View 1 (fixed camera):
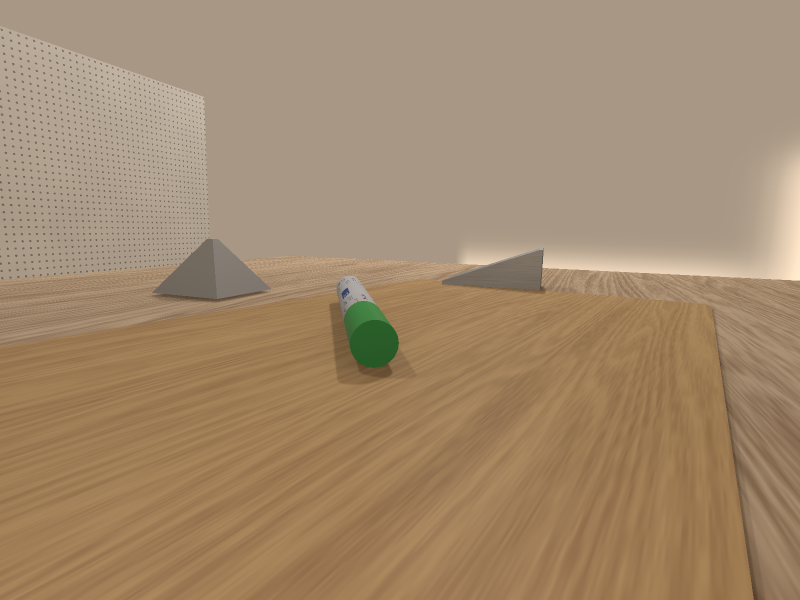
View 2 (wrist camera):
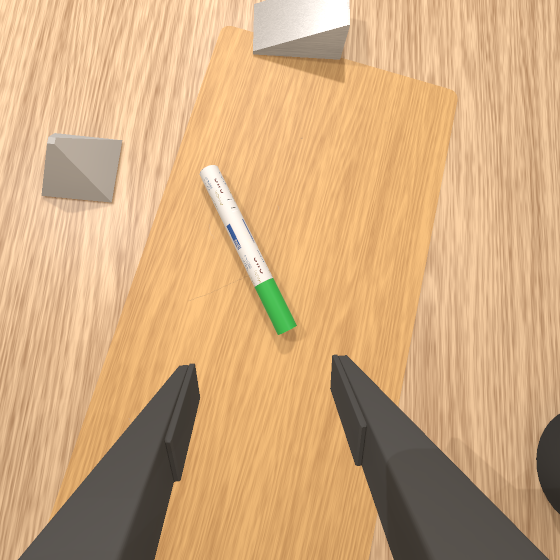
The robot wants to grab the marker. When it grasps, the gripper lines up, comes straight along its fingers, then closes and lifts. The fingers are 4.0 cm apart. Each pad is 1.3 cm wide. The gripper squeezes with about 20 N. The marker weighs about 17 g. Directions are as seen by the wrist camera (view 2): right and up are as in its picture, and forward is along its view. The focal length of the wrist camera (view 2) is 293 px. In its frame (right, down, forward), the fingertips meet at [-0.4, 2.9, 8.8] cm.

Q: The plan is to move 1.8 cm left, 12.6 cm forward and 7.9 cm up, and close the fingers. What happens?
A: The fingers miss it, and close on air.

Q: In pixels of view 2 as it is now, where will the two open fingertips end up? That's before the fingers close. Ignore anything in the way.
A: [221, 212] and [276, 210]

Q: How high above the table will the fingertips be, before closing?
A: 2.5 cm
